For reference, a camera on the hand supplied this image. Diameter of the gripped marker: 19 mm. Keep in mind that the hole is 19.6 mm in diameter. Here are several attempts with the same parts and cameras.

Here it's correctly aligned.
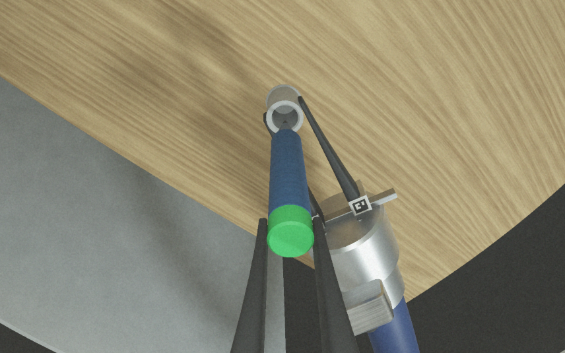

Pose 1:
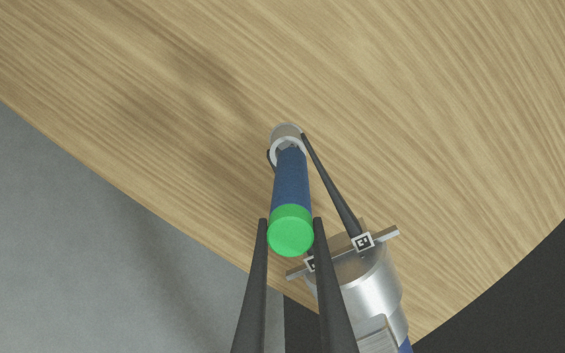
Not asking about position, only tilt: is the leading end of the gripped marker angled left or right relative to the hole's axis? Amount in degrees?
2° right
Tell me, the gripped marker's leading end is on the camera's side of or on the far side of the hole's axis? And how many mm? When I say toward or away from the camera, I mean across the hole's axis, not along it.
7.4 mm to the camera's side
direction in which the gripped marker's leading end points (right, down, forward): [0.09, -0.40, 0.91]
